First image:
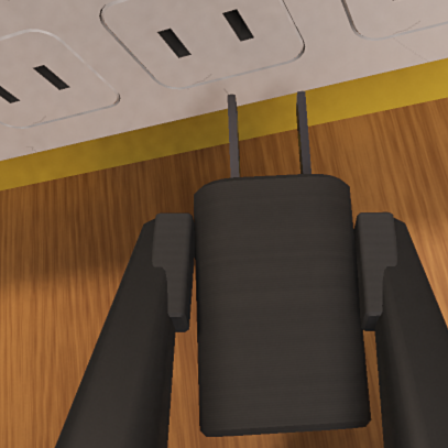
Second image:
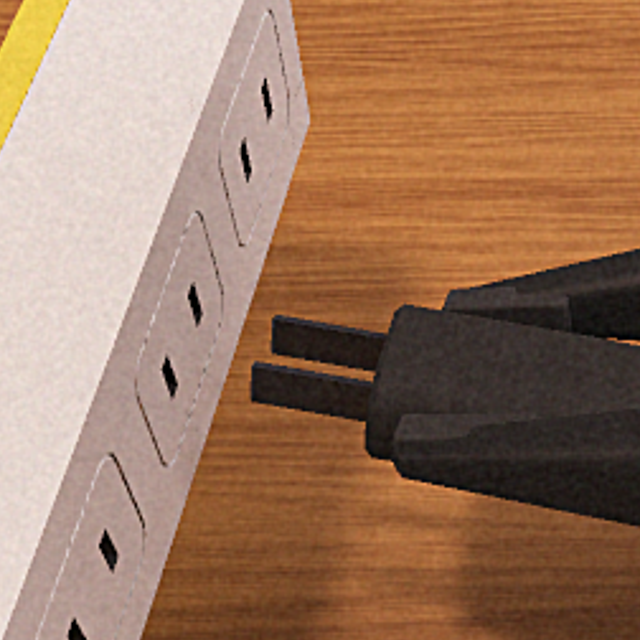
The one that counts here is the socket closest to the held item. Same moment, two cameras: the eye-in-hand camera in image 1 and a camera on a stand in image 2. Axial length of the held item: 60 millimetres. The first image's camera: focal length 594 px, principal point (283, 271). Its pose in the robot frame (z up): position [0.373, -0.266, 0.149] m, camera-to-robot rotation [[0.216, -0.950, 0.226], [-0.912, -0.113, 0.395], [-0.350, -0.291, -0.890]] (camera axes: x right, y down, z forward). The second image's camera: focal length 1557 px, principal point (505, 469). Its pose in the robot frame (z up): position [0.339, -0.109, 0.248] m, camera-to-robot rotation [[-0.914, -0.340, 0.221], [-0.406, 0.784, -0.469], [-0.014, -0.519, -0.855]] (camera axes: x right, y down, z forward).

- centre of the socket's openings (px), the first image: (206, 34)
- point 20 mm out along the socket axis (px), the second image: (321, 360)
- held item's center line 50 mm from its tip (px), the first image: (282, 370)
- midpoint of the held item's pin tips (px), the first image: (266, 100)
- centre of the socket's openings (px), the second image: (182, 340)

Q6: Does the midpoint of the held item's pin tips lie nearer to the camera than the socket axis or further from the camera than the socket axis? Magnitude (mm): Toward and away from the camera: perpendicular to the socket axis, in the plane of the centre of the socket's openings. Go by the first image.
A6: further, 8 mm

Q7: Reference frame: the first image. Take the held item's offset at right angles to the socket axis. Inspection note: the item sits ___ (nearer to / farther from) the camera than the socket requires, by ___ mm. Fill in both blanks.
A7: Farther from, 8 mm
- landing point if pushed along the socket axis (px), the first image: (266, 65)

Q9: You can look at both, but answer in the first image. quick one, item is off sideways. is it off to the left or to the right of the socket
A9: to the right

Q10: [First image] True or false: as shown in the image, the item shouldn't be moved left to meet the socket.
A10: False
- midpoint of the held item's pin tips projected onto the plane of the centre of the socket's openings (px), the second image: (210, 349)
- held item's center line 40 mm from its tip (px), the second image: (528, 404)
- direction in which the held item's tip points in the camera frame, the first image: [-0.06, -0.97, 0.23]
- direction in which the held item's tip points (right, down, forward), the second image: [-0.98, -0.17, 0.01]

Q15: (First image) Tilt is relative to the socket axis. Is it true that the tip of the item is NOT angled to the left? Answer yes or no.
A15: no
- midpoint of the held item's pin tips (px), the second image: (261, 357)

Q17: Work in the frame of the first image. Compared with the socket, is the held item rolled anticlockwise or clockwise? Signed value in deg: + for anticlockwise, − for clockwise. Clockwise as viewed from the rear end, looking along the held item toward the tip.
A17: -21

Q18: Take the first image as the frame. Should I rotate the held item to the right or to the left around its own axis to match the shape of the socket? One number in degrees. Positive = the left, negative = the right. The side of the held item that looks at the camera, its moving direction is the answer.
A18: 21

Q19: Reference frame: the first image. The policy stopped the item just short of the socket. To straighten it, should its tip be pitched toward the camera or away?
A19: Its tip should be pitched away from the camera.
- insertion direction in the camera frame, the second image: [-0.98, -0.14, 0.10]

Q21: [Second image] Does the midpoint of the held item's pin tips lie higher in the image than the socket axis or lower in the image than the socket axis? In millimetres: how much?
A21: lower, 1 mm

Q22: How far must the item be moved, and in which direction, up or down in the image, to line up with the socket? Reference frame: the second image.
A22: 1 mm up

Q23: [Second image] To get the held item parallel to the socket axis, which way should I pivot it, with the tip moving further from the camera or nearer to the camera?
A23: further
